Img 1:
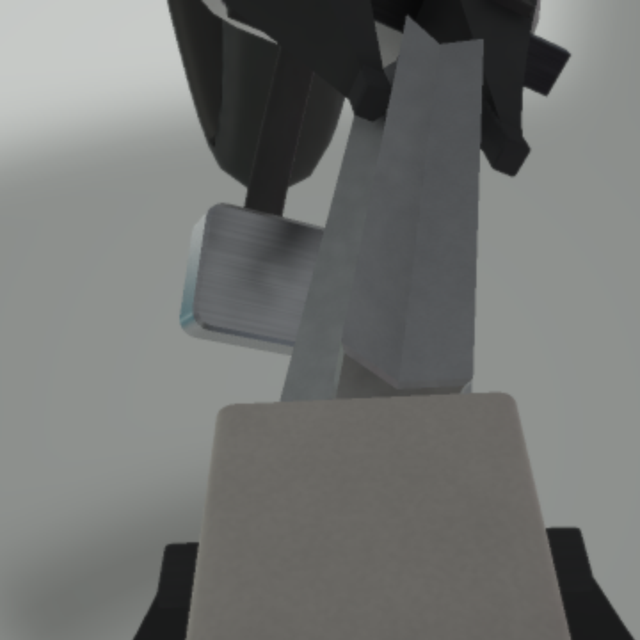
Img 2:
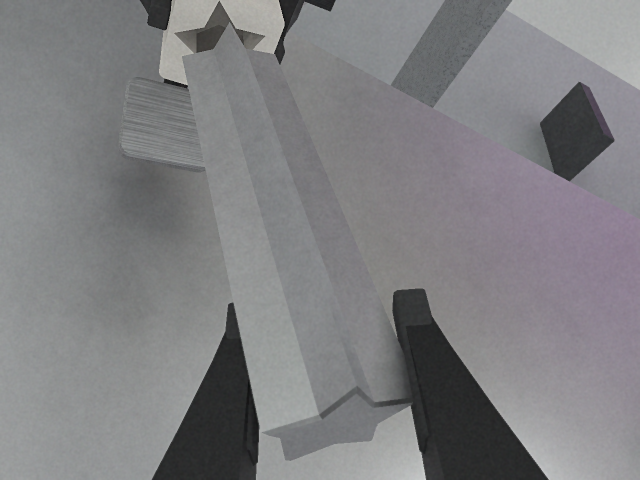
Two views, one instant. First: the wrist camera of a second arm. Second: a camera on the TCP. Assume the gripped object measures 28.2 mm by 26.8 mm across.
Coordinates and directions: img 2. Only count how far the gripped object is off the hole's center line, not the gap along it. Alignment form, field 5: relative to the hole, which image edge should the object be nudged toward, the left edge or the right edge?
Left edge
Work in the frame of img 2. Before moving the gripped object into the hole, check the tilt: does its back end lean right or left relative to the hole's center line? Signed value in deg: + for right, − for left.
+7
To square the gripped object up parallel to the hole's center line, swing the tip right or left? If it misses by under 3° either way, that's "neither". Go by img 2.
Right
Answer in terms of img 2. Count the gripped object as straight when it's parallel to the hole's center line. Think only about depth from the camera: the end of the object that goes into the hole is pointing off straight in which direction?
Toward the camera
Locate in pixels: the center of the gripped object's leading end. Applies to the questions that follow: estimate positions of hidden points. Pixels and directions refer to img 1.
(381, 428)
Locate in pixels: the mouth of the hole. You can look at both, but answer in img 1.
(369, 497)
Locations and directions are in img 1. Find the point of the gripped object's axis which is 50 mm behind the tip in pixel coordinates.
(407, 231)
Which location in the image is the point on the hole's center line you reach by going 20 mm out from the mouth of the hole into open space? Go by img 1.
(365, 391)
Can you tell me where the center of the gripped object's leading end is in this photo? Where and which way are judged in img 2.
(229, 67)
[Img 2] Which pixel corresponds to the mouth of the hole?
(220, 48)
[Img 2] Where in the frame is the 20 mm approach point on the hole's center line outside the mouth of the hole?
(222, 79)
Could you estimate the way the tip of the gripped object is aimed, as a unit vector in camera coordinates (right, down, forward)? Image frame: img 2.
[-0.27, -0.74, 0.61]
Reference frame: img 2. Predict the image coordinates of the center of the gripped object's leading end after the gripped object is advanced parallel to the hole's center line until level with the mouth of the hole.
(227, 47)
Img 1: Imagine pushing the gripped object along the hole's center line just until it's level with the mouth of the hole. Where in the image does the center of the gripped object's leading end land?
(385, 502)
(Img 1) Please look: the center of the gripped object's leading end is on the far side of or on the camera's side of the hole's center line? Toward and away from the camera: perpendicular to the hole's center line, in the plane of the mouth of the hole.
Far side
